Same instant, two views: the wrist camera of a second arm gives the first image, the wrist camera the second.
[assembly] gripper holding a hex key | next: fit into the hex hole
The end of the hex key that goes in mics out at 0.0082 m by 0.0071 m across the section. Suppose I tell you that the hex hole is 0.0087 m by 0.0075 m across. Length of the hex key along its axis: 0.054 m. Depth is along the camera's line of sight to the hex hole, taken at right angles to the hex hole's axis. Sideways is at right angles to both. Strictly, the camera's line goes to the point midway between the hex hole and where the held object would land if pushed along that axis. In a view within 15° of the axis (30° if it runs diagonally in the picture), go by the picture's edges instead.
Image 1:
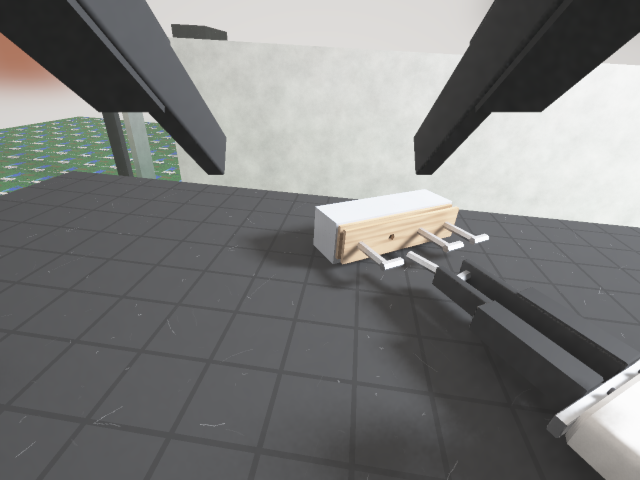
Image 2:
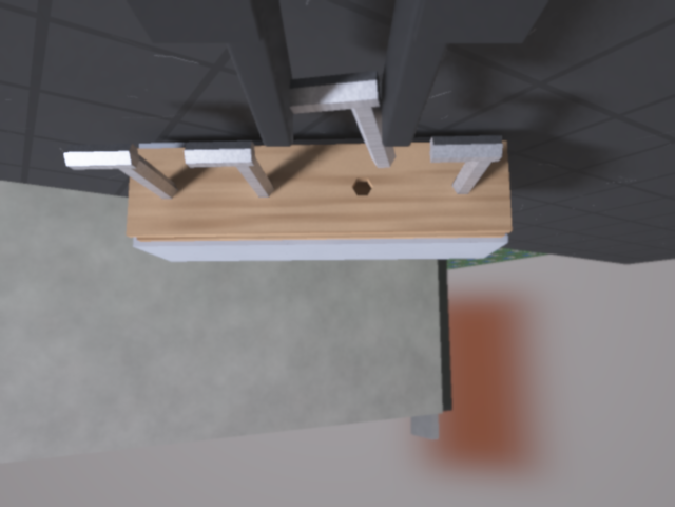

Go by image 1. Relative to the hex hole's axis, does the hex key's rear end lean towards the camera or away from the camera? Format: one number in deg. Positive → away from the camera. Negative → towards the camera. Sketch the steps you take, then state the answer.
If it were straight, the hex key would be seen about 55° from end-on
It's seen about 62° from end-on
Its rear end leans 62 - 55 = 7° away from the camera, so its tip points towards the camera
Answer: 7
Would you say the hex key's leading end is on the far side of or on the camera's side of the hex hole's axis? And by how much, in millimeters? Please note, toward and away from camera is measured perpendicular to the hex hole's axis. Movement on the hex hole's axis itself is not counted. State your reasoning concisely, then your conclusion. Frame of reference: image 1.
Image 1: tip at (408, 254), hex hole at (391, 237)
Image 2: tip at (384, 157), hex hole at (362, 186)
Let g be the gap along the axis, d the offset away from image 1's camera, and s the offset downward in image 1
s ≈ 4.3 mm
In image 1 it looks 22.4 mm out along the axis: 0.77 g + 0.63 d - 0.01 s = 22.4
In image 2 it looks 7.4 mm across the axis (right is positive): -0.81 d + 0.59 s = 7.4
Solving: g = 34.1 mm, d = -6.0 mm
Answer: 6.0 mm to the camera's side
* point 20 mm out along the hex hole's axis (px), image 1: (404, 246)
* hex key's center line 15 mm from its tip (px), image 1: (421, 261)
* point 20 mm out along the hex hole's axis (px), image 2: (362, 171)
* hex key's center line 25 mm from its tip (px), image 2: (374, 129)
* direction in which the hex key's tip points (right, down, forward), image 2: [0.20, 0.15, 0.97]
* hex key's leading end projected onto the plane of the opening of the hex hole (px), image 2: (380, 186)
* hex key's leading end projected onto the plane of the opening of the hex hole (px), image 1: (385, 238)
